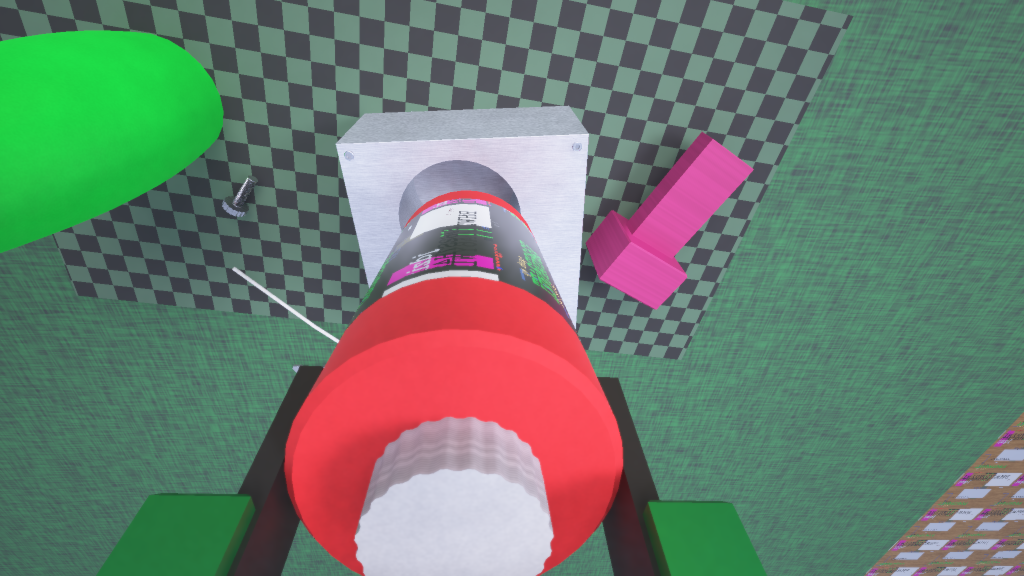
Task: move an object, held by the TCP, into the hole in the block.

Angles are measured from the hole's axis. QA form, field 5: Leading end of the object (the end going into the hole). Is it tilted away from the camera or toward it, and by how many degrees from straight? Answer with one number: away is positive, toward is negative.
12°
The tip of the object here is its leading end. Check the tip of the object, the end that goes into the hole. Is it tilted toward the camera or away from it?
Away from it
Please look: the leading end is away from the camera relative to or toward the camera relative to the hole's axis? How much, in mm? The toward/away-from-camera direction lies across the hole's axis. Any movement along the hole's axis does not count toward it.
away, 0.1 mm
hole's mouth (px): [460, 219]
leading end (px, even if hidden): [468, 258]
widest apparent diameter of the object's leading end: 129 px
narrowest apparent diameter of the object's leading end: 122 px
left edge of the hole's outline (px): [398, 213]
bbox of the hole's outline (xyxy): [398, 160, 520, 271]
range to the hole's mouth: 24.3 cm
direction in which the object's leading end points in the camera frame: [-0.07, -0.36, 0.93]
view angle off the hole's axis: 25°
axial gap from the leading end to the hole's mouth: 39.7 mm
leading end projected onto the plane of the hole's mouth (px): [470, 221]
